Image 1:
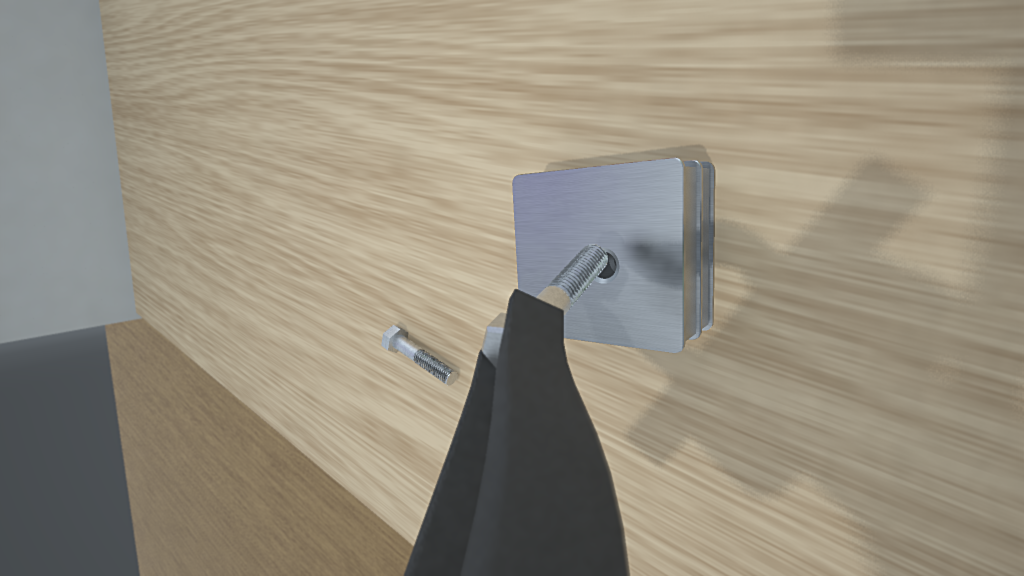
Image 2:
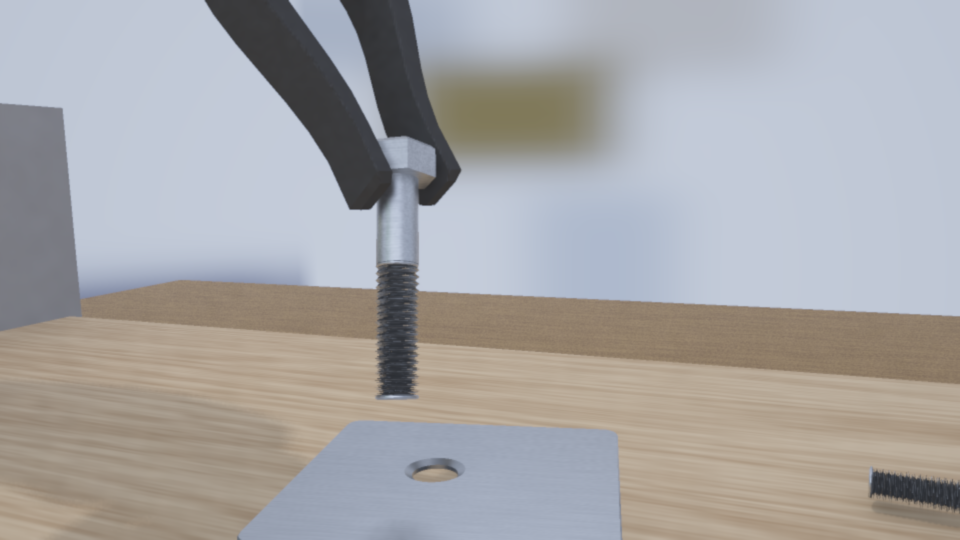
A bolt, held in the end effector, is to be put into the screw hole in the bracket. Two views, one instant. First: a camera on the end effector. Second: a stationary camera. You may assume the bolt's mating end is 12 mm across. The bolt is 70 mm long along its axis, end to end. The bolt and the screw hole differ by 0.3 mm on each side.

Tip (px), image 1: (594, 256)
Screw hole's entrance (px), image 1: (602, 265)
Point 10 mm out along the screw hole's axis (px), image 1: (591, 268)
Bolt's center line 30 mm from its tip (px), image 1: (563, 292)
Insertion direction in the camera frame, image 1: [0.61, -0.17, 0.78]
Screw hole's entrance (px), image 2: (434, 469)
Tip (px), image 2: (397, 399)
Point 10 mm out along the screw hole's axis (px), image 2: (433, 434)
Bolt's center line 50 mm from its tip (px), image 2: (397, 215)
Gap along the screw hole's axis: 21.8 mm
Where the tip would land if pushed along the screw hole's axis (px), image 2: (399, 478)
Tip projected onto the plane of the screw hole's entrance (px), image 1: (618, 250)
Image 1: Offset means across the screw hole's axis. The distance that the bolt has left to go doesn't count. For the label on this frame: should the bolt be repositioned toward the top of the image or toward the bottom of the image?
Bottom
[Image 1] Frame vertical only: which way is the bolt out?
Toward the top
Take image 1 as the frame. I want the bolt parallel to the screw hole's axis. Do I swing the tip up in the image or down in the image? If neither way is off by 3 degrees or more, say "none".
Down
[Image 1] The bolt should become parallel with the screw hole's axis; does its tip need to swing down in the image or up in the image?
Down
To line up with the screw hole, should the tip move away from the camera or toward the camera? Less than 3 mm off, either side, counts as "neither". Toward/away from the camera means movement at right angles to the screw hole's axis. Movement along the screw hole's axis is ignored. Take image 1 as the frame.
Away
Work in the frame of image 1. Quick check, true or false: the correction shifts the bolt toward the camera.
False
